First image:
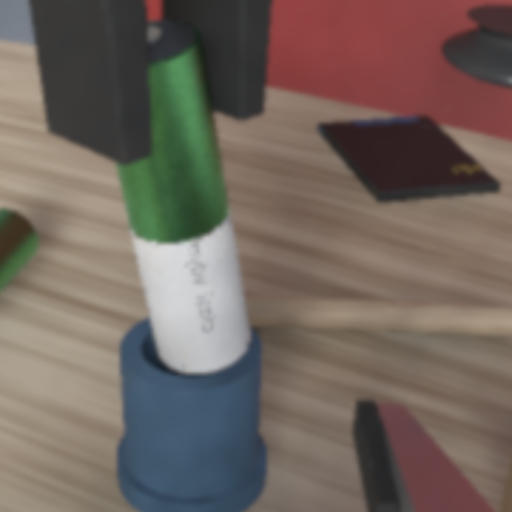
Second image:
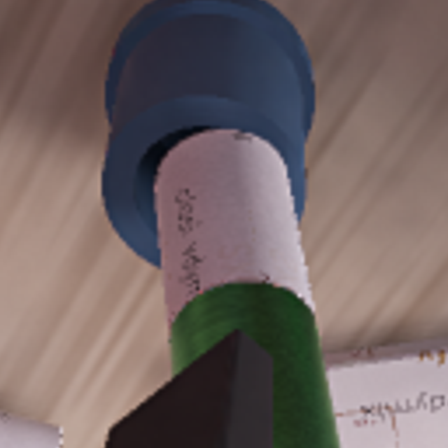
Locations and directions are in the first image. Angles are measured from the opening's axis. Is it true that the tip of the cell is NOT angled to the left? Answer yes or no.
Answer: yes
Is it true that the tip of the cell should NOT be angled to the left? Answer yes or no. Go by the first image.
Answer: no
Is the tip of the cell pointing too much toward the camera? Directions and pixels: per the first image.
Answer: No
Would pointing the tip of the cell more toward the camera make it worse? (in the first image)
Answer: No
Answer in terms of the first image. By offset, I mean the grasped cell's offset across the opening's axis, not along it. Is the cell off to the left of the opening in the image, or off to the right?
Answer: It's off to the right.
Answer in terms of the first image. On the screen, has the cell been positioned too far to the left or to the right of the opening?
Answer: It has been positioned too far to the right.
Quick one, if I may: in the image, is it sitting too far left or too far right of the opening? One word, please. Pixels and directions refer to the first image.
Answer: right
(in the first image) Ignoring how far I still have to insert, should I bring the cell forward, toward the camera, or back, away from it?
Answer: I should bring it back.
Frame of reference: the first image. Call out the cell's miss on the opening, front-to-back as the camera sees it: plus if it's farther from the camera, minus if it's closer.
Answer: -2.5 mm
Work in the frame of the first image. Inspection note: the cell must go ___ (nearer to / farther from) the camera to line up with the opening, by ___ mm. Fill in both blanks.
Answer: Farther from, 2.5 mm
